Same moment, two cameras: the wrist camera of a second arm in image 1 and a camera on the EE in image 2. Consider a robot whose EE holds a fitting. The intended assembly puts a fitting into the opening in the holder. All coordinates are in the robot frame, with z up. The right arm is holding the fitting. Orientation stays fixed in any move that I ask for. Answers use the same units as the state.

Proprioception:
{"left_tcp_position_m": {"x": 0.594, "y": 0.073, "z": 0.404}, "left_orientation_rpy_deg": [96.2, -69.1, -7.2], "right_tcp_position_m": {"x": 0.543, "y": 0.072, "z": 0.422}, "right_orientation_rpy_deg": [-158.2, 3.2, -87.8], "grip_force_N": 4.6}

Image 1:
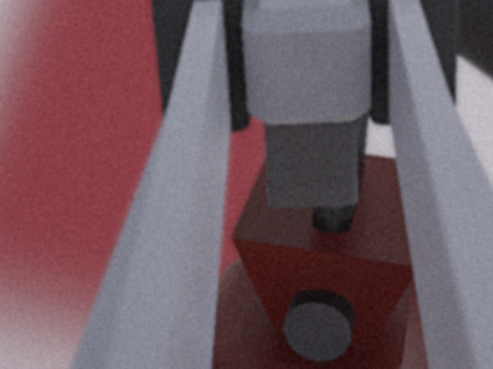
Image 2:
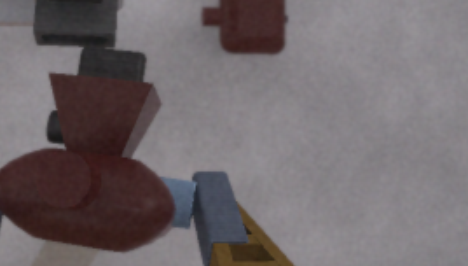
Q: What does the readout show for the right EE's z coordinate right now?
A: 0.422 m
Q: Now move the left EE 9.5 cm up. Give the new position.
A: {"x": 0.594, "y": 0.073, "z": 0.499}
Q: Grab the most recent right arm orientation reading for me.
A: [-158.2, 3.2, -87.8]
